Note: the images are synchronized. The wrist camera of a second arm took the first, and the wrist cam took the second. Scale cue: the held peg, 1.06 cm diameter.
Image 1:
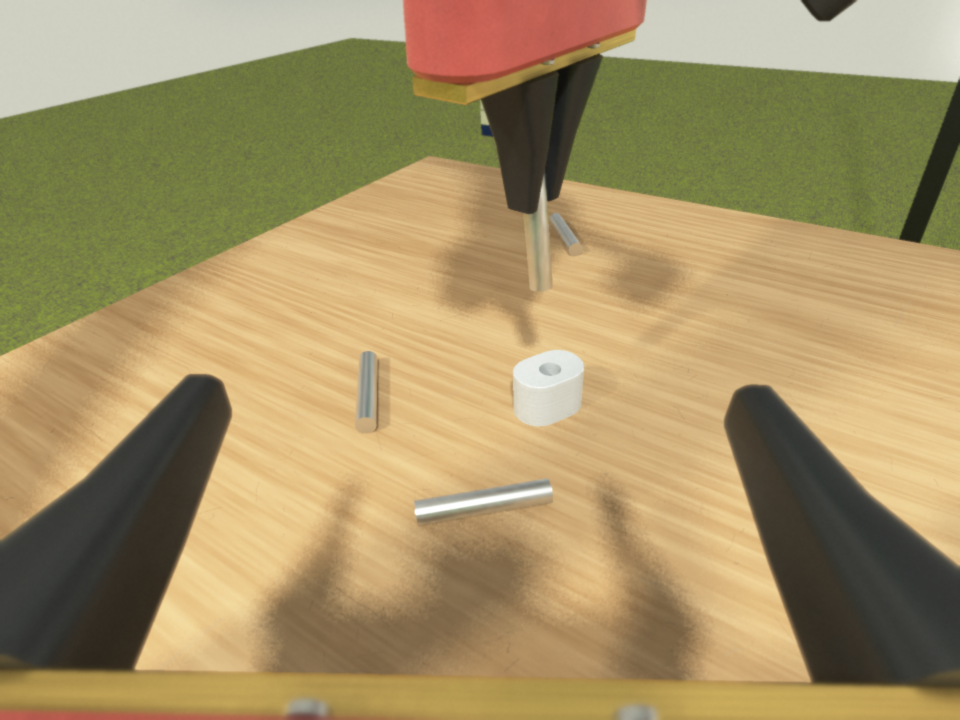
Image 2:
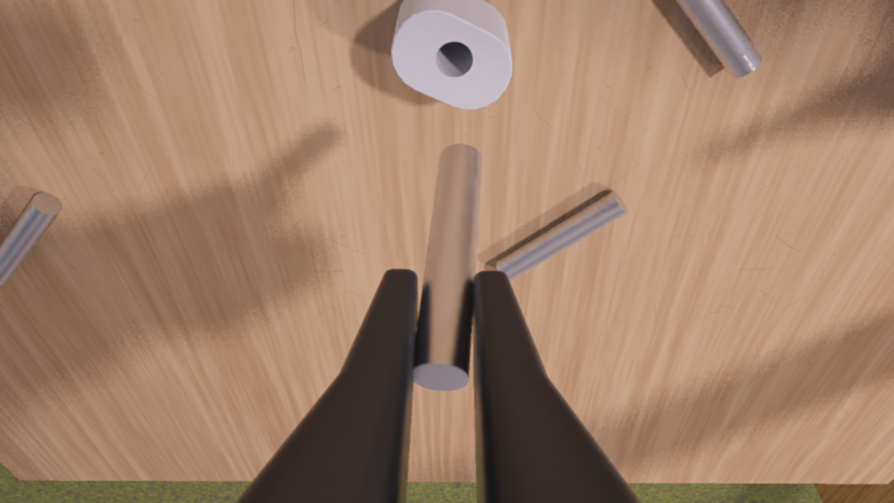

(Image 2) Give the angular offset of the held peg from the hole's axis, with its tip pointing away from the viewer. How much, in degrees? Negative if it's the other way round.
-8.2

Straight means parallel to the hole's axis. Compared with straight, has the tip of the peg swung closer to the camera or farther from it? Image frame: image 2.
closer

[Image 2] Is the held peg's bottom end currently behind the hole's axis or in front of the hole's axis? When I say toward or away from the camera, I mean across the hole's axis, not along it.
behind
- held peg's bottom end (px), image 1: [541, 287]
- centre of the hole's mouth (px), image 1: [550, 369]
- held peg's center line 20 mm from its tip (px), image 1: [538, 245]
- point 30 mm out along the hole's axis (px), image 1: [551, 317]
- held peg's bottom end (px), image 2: [460, 160]
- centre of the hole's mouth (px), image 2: [454, 59]
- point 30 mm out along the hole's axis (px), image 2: [453, 110]
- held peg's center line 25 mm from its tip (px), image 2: [453, 238]
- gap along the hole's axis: 45.7 mm
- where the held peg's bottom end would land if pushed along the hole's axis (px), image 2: [460, 75]
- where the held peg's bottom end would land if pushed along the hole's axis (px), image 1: [539, 367]
